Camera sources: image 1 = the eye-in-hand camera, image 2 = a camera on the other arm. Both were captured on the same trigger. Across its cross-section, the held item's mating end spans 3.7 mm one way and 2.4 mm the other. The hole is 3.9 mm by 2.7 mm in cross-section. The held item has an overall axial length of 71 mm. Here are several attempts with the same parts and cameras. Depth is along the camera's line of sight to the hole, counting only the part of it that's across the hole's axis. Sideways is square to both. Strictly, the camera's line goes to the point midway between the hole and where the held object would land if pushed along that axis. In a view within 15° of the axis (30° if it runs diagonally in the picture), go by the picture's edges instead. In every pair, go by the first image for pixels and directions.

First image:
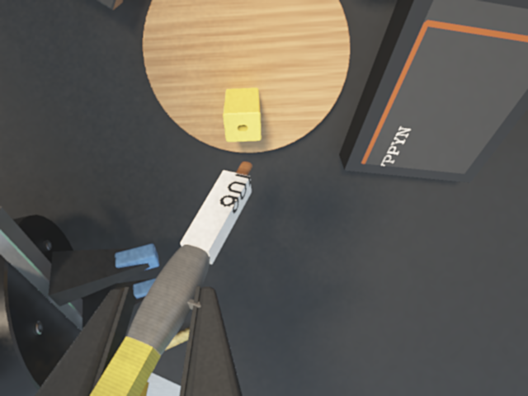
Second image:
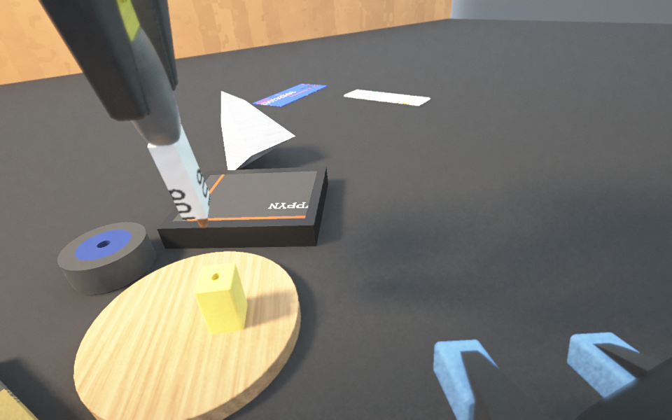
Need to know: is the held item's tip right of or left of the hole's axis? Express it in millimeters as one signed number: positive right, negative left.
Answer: 1.7

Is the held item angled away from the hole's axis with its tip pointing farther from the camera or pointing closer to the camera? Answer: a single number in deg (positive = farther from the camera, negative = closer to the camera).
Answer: -6

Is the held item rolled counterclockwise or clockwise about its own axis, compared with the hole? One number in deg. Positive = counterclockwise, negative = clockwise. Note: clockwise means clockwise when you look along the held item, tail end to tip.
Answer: 0

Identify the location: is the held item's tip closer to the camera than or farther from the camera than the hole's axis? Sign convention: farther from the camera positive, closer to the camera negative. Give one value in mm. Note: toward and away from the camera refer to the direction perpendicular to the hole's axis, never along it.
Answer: 1.2
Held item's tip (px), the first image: (247, 164)
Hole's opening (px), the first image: (242, 128)
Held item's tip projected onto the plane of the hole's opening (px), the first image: (247, 131)
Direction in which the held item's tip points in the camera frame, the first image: [0.34, -0.70, 0.63]

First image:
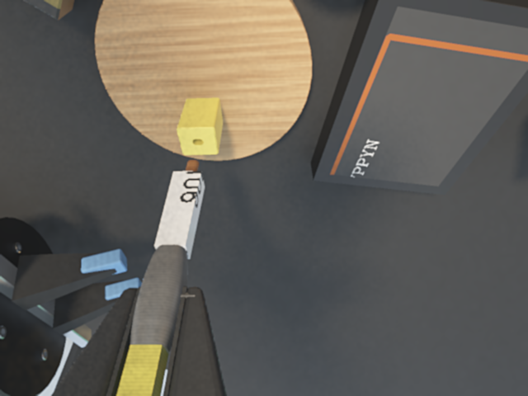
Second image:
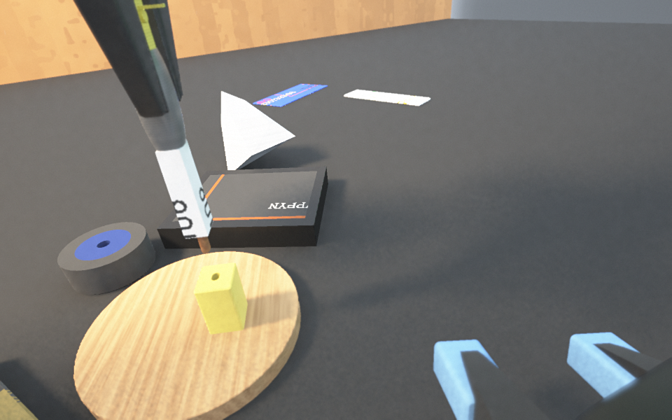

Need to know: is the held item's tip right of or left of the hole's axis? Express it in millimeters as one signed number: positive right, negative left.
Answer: 0.0

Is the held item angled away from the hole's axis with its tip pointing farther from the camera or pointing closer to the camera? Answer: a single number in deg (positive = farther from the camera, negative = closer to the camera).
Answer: 0

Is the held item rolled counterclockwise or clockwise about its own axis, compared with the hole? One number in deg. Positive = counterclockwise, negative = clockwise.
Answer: 0

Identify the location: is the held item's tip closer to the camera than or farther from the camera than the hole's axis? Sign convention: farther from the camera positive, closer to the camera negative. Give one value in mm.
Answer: 0.0
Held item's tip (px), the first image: (193, 162)
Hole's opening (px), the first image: (198, 142)
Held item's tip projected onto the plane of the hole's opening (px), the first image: (198, 142)
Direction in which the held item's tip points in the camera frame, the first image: [0.01, -0.72, 0.69]

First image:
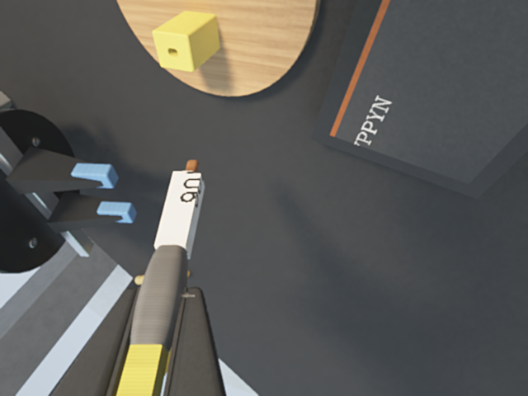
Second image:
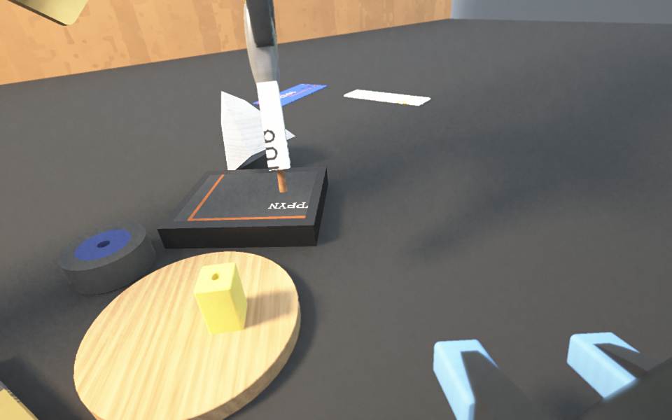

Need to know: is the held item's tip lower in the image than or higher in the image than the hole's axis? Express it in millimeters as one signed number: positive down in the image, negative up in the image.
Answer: 28.0

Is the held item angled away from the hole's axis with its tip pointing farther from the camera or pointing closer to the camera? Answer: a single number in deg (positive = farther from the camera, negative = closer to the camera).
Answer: 16

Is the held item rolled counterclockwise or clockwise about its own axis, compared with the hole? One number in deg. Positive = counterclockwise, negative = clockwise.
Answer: 1
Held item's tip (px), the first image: (193, 162)
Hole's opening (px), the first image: (172, 52)
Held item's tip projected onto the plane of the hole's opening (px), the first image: (221, 127)
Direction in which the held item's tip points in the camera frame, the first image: [0.01, -0.72, 0.69]

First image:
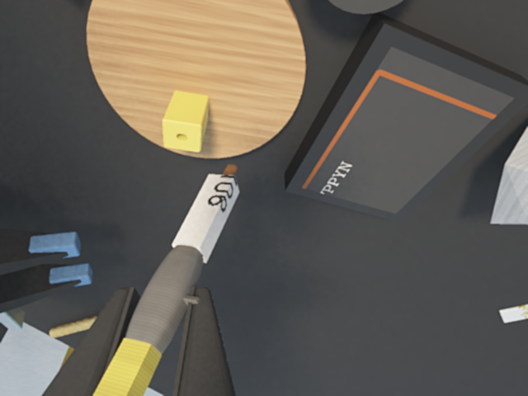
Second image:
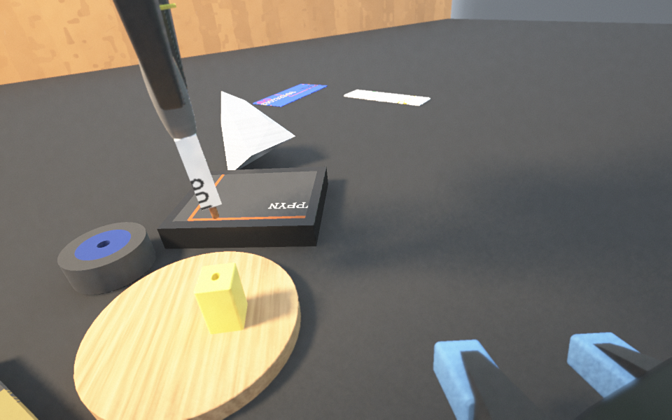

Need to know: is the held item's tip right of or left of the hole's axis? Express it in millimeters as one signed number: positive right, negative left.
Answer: 18.2

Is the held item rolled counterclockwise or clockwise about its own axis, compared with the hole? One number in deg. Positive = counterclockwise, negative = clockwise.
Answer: 19
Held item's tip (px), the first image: (232, 167)
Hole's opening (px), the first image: (181, 137)
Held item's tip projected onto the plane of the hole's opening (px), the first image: (234, 144)
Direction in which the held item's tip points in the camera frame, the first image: [0.25, -0.69, 0.68]

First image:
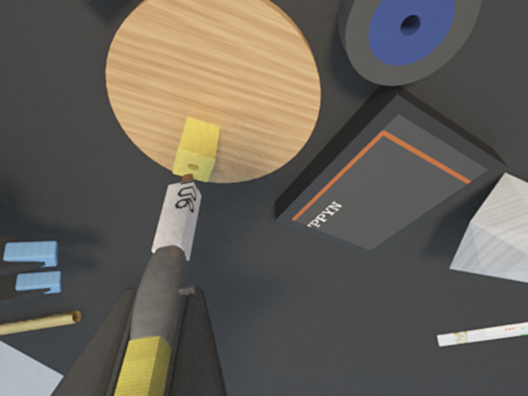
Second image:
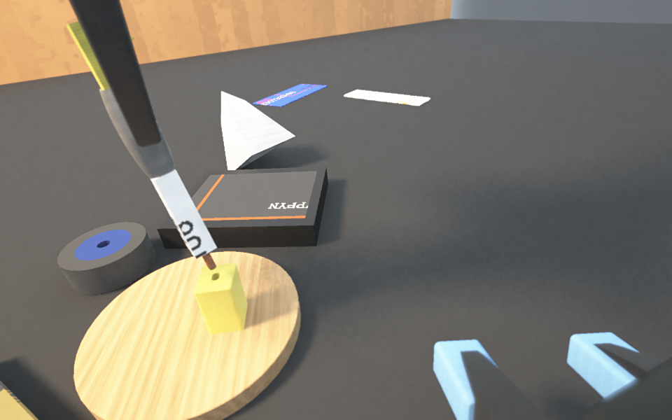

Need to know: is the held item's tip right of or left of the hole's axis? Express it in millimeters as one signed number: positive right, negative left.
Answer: -0.9

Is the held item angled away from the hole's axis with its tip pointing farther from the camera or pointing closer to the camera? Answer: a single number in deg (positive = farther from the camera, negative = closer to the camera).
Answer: 8

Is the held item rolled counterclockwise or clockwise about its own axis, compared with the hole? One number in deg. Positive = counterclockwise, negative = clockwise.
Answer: 32

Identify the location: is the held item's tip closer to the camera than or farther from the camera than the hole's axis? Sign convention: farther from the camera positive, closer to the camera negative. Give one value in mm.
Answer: 0.3
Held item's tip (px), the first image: (188, 176)
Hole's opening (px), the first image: (193, 167)
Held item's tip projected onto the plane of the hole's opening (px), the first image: (190, 167)
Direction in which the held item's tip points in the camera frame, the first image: [-0.05, -0.63, 0.78]
